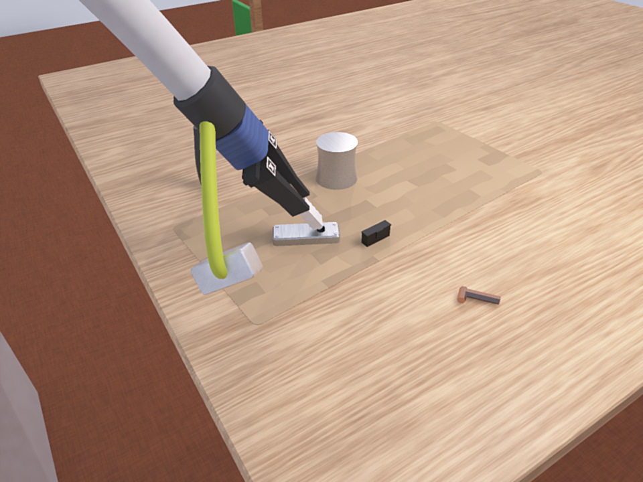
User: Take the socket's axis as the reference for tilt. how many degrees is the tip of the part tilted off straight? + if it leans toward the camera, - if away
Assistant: -12.8°
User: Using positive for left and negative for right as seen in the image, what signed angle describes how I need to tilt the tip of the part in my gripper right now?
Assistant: 29.1°
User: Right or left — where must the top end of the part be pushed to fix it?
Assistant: It must be pushed to the right.
